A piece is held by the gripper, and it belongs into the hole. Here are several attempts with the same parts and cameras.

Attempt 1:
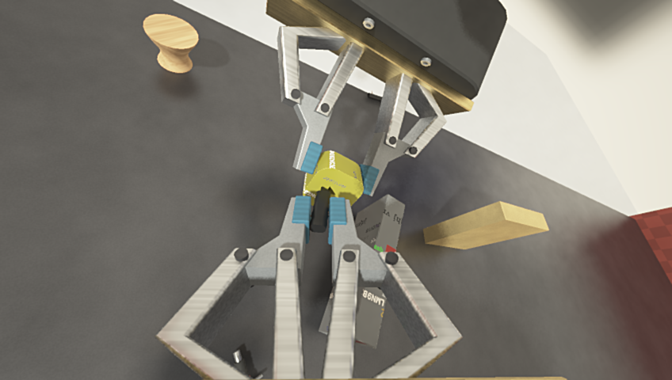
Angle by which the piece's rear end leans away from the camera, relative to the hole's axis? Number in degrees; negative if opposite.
-3

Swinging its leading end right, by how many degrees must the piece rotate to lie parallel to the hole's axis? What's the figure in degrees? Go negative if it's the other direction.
-5
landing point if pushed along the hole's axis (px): (324, 188)
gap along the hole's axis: 0 mm

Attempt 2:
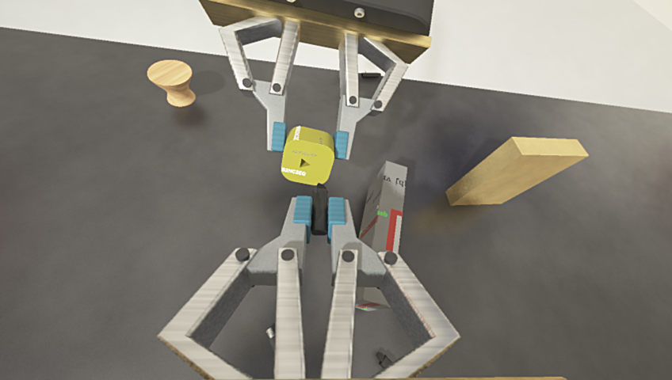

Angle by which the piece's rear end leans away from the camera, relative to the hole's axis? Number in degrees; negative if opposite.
9

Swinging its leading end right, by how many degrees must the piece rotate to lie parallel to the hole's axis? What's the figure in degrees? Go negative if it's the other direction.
2
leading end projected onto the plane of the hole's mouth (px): (320, 166)
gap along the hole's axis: 17 mm
